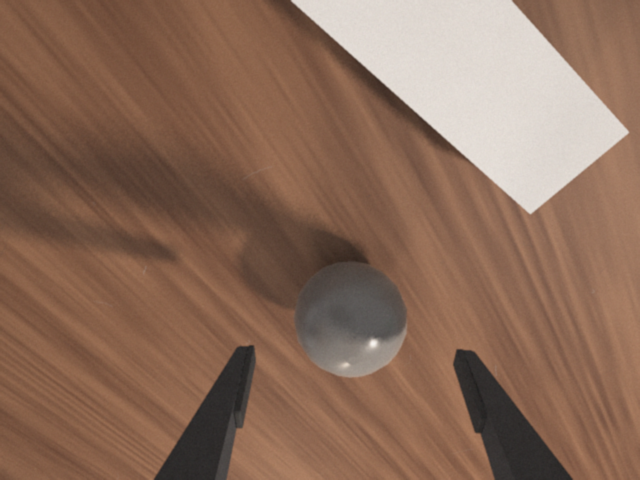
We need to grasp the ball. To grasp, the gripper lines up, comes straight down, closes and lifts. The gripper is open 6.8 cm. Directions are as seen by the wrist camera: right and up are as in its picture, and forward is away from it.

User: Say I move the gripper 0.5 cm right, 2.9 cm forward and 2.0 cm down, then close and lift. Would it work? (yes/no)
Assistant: no

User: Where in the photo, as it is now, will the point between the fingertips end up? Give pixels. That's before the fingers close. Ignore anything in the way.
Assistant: [359, 384]

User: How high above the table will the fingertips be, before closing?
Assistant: 2.8 cm
